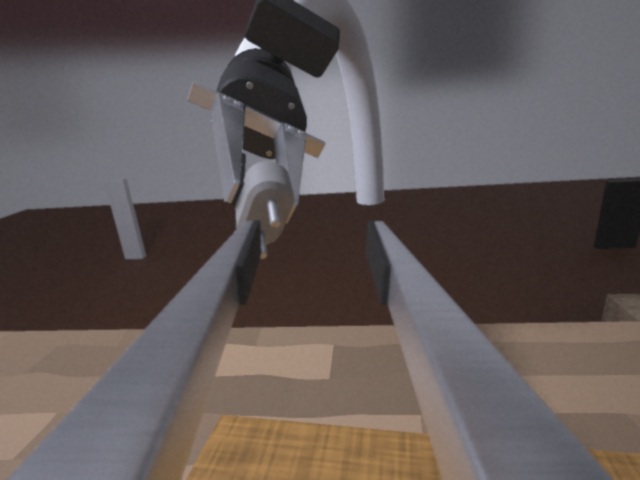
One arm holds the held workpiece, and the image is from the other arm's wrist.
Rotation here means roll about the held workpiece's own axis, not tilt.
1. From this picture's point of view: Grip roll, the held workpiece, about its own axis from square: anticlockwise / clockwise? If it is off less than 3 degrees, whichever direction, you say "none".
anticlockwise
